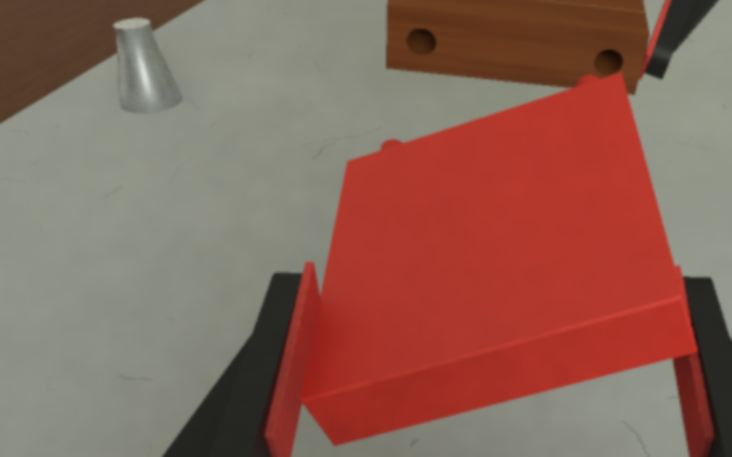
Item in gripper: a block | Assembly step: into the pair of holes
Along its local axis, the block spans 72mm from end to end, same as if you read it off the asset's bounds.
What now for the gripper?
Tilt the block's back end 2° left and 6° away from the camera, pivoting on its tip. Twist it 25° clockwise, as seen from its back end. Shift the block 5.2 mm right. Then guide it straight in.

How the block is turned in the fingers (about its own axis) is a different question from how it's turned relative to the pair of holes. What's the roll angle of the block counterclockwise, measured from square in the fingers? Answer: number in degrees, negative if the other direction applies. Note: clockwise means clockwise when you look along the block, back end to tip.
20

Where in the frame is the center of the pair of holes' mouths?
(515, 52)

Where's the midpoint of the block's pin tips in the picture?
(489, 118)

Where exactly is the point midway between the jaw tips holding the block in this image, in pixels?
(493, 285)

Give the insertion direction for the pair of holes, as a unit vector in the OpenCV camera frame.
[0.00, -0.73, 0.68]

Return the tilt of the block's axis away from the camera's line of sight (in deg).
29°

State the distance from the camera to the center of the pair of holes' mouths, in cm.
20.3 cm

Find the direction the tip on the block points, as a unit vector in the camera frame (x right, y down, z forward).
[-0.04, -0.66, 0.75]

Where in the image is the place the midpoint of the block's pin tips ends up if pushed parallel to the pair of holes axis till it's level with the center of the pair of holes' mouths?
(492, 50)

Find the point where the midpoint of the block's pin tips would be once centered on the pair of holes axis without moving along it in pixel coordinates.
(515, 120)
